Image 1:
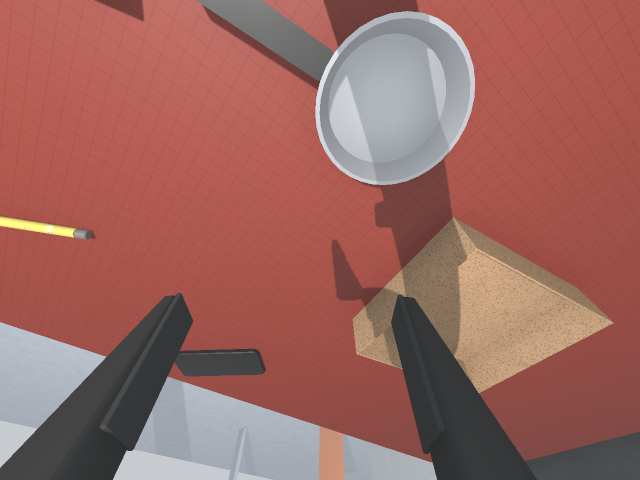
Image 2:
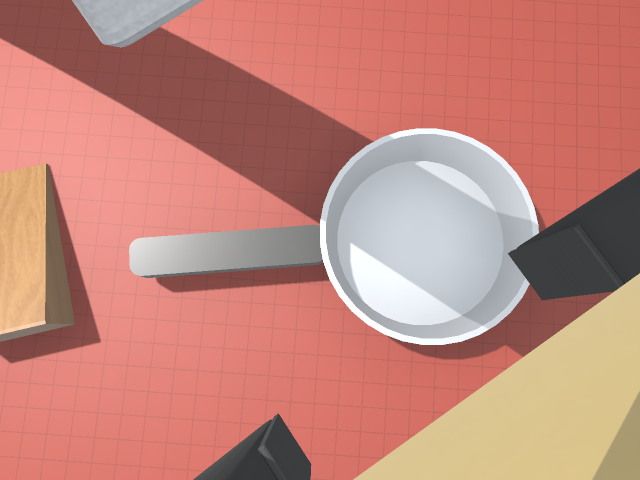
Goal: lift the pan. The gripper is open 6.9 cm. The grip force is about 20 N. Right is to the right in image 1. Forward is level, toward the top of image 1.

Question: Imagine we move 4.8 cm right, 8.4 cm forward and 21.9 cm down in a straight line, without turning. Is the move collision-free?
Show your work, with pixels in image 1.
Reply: Path of the gripper's tip: [290, 307] to [369, 24]
Height above the table: 21.0 cm to -0.9 cm
After 19.9 cm, a finger hits the pan at [315, 38].
Answer: No
